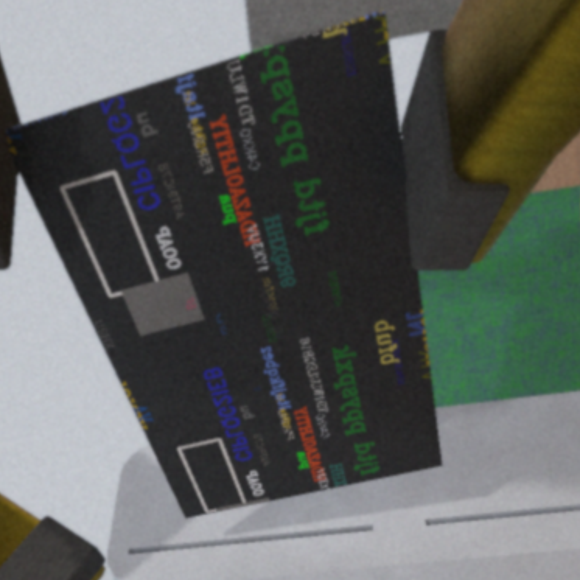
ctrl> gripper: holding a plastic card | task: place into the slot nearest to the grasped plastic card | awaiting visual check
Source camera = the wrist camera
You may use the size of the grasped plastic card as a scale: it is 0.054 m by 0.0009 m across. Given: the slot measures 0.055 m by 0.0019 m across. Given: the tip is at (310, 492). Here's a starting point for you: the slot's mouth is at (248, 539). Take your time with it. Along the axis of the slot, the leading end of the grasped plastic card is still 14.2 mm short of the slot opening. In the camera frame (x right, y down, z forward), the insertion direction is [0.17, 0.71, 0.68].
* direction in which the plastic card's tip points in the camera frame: [0.28, 0.65, 0.71]

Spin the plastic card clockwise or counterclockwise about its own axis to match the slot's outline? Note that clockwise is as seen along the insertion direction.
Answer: clockwise
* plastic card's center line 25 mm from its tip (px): (283, 404)
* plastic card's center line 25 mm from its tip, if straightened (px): (297, 395)

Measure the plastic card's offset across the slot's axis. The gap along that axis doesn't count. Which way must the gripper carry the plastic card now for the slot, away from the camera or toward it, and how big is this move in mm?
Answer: Away from the camera, 3.2 mm.

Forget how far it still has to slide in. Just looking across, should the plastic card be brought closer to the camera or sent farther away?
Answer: farther away
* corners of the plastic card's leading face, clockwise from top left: (191, 514), (434, 464), (435, 468), (191, 518)

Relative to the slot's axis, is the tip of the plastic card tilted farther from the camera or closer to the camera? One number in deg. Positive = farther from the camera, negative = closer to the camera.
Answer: 3.5

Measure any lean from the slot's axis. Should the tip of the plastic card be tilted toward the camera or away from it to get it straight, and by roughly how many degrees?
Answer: Toward the camera, 3.5°
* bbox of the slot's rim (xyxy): [129, 524, 371, 554]
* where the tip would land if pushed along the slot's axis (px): (316, 539)

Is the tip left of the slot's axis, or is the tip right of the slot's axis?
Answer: right

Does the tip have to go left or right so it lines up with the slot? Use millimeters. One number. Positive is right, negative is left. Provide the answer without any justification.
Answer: -14.8
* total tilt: 7.4 degrees
